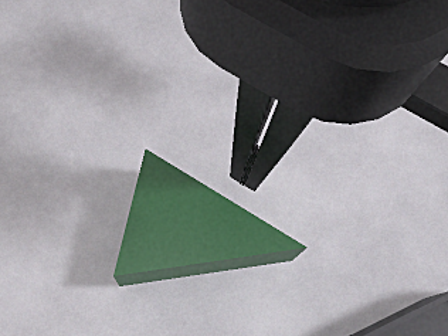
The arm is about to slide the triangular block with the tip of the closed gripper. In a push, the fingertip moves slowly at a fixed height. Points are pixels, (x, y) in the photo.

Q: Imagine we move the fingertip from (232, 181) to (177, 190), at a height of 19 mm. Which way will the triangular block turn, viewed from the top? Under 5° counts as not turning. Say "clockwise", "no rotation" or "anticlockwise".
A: anticlockwise
